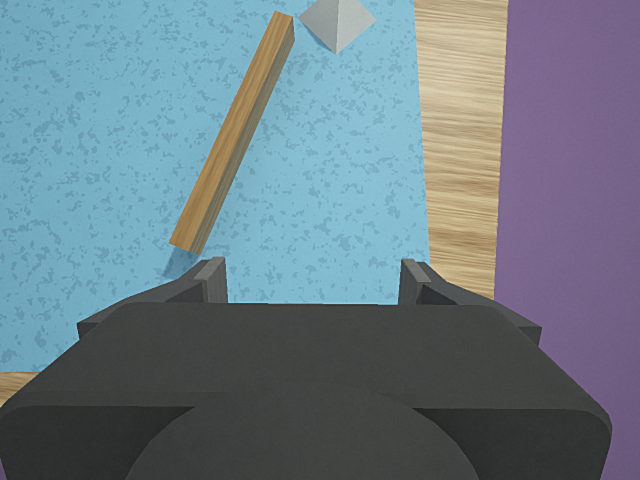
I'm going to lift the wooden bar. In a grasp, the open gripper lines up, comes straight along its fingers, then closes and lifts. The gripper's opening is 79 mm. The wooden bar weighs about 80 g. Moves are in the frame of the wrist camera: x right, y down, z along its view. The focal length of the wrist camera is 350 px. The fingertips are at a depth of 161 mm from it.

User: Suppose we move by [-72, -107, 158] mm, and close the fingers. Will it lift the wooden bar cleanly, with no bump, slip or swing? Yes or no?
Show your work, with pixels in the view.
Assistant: Open fingertips: [194, 145] and [280, 146]
Their height above the table: 18 mm
Way in: clear.
The fingers overlap it by 20 mm from their tips.
Width at the pads: 28 mm
Once gripped, the pads press on it about 10° from head-on.
Weight: about 80 g
Center of mass: [237, 131]
The pads can hold that.
Answer: Yes
